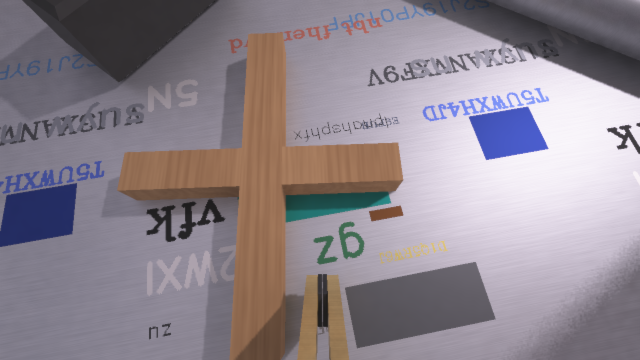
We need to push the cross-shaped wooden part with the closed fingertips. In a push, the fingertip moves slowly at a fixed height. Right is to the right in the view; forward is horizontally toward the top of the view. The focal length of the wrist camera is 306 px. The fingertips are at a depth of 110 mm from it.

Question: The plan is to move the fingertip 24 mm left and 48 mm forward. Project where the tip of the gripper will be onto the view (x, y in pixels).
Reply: (263, 165)

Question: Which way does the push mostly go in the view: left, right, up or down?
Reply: up

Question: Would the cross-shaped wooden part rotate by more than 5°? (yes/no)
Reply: no

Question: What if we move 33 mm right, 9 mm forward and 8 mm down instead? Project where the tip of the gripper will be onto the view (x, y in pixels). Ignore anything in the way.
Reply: (405, 264)
